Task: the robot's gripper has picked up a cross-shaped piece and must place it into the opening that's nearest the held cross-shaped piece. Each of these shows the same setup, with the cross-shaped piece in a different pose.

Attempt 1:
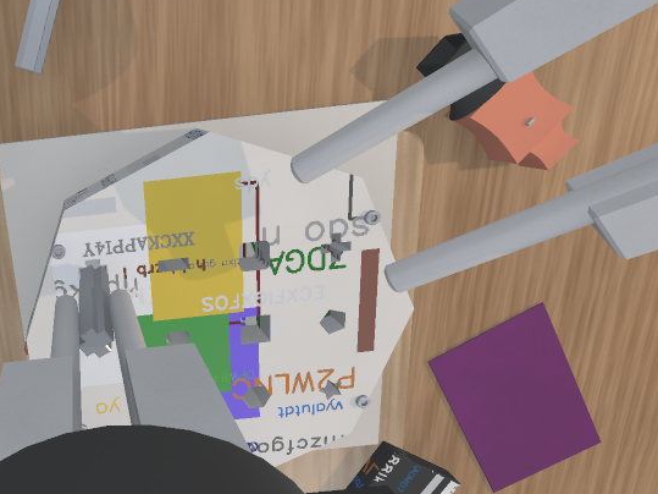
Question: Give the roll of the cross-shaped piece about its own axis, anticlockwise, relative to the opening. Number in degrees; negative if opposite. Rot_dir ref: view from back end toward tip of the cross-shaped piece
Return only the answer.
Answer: +31
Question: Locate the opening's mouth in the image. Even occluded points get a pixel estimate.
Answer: x=93, y=273

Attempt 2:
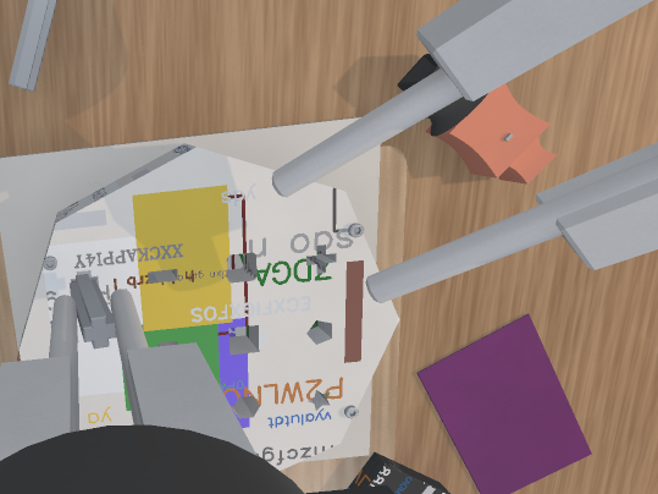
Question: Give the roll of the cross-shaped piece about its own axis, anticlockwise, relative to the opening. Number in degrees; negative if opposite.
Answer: 0
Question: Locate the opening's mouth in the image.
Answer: x=84, y=284

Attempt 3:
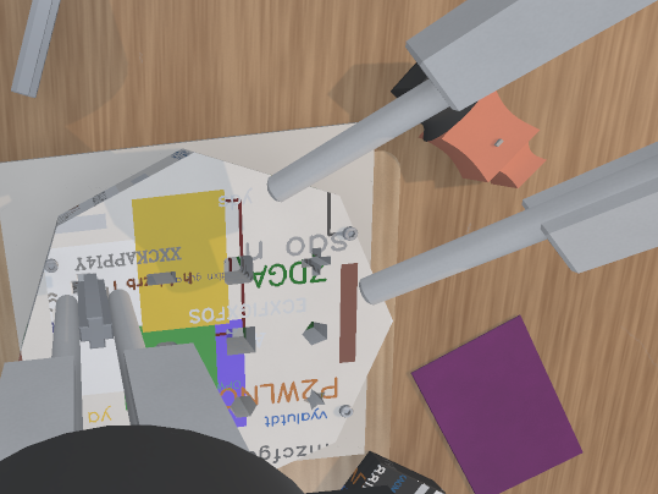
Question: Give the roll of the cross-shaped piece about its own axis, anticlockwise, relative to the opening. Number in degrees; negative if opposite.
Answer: 0
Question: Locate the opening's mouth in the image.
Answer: x=84, y=286

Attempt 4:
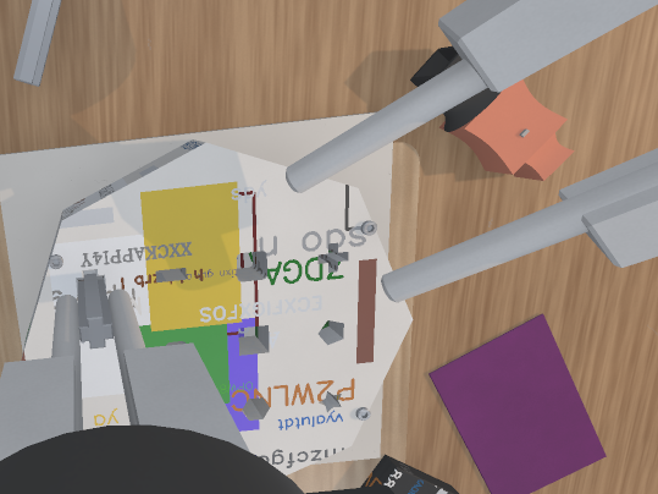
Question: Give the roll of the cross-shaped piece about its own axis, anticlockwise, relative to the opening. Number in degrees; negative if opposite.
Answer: 0
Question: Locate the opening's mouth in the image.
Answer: x=91, y=283

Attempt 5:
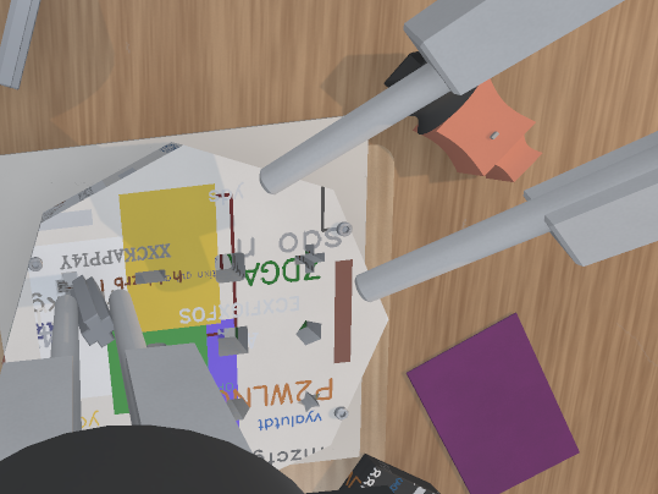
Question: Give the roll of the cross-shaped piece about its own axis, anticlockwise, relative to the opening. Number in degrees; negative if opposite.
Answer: +27
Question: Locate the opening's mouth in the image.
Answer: x=70, y=286

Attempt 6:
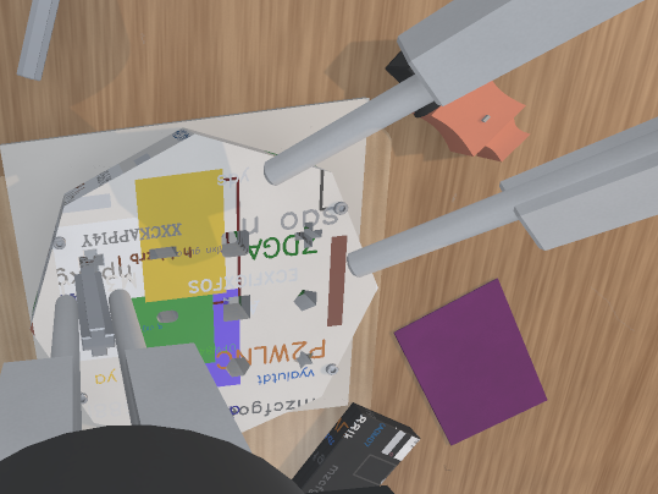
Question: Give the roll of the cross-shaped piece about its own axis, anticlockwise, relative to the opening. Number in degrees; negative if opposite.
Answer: -1
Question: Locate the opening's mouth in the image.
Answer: x=91, y=261

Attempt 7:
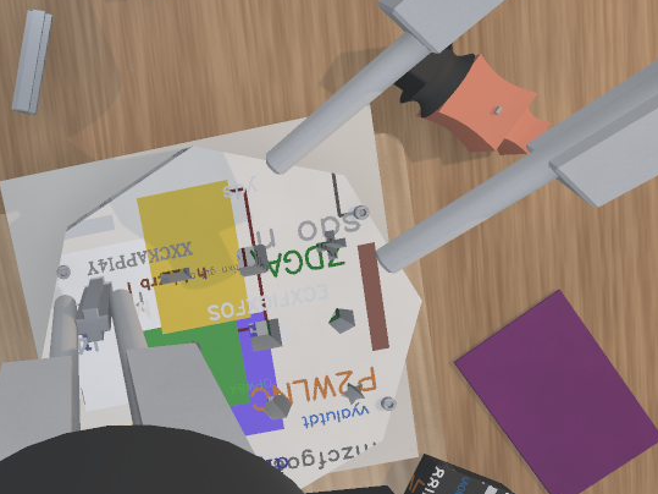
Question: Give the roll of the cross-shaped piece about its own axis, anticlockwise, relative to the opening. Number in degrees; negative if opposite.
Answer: -1
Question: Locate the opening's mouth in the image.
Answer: x=99, y=291
